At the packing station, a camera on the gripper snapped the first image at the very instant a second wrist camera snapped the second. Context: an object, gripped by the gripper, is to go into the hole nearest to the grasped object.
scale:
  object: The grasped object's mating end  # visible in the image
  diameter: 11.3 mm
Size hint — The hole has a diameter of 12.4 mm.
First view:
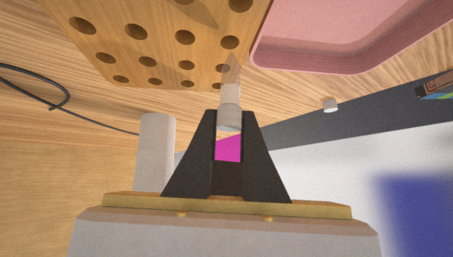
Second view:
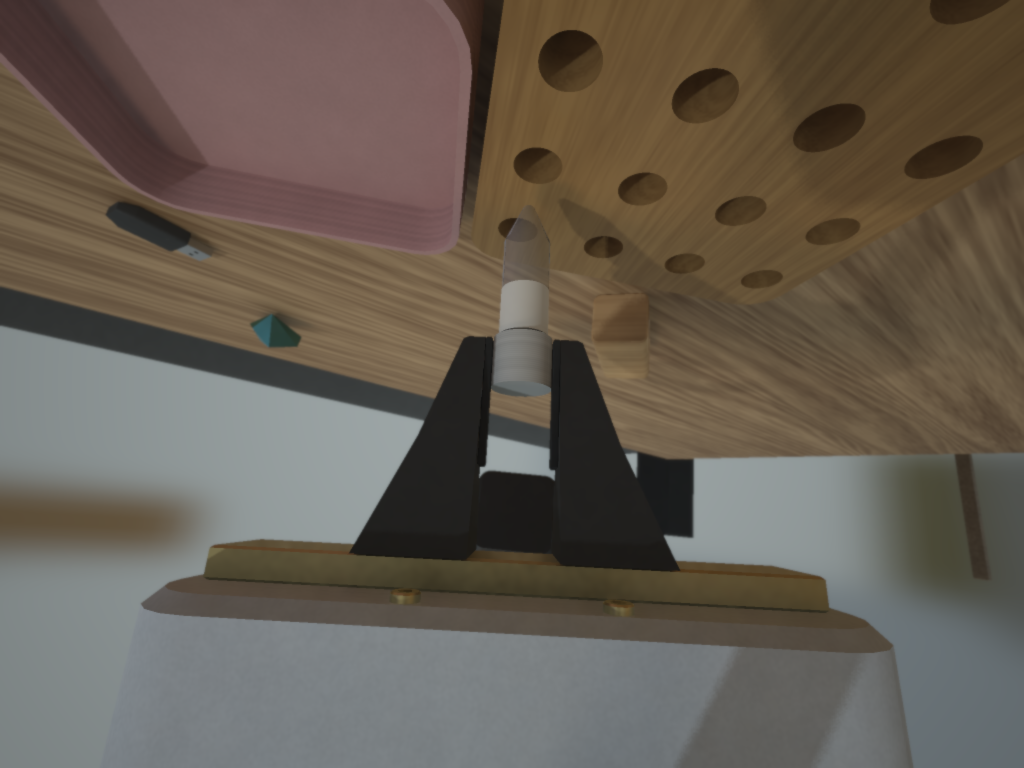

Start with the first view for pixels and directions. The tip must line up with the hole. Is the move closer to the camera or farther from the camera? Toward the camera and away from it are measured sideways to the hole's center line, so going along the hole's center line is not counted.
Farther
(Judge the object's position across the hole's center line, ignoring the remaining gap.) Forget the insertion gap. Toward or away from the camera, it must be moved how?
Away from the camera
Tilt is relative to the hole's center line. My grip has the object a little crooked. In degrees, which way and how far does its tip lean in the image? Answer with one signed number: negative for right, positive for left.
-4°
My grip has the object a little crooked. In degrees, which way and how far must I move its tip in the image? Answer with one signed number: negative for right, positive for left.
4°
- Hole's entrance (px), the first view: (229, 42)
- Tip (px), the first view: (232, 54)
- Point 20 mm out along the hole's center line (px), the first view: (230, 70)
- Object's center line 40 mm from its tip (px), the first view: (229, 116)
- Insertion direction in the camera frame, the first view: [-0.02, -0.96, 0.27]
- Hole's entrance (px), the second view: (537, 166)
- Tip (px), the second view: (528, 208)
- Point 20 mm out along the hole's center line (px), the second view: (529, 235)
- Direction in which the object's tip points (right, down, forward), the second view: [0.05, -0.96, 0.27]
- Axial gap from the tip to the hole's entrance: 10.7 mm
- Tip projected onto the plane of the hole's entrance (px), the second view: (533, 173)
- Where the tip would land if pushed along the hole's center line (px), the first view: (231, 39)
